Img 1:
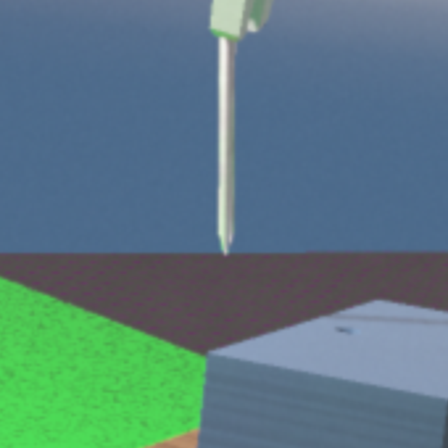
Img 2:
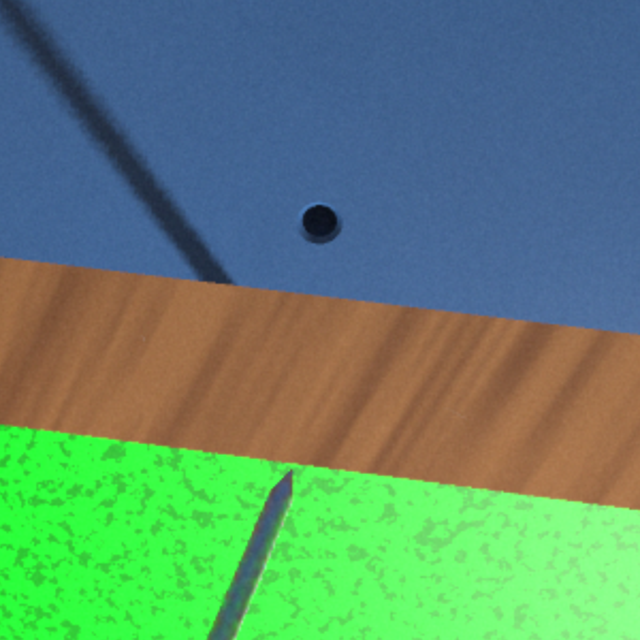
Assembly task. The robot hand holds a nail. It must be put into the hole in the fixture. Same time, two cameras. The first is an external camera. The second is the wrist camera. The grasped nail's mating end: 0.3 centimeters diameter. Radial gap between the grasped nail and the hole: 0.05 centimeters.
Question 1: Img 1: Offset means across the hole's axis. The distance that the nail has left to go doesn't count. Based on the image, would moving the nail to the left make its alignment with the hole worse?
Yes
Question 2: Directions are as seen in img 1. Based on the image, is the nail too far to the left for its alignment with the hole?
Yes
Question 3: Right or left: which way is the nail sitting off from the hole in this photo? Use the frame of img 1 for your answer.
left
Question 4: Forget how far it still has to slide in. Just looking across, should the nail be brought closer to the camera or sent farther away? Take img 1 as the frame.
closer
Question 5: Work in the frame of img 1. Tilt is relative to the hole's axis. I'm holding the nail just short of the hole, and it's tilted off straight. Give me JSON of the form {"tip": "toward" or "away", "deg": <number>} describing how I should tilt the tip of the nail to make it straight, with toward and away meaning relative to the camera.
{"tip": "away", "deg": 14}
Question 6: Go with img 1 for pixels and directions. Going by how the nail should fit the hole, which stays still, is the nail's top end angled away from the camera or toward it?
The top end is angled 14 degrees away from the camera.
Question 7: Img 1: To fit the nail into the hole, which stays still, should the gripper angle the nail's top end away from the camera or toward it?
Angle the top end 14 degrees toward the camera.
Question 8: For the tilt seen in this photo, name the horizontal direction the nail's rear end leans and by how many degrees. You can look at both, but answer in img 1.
Left, 6°
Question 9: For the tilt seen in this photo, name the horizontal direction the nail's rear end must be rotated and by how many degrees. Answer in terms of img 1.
Right, 6°
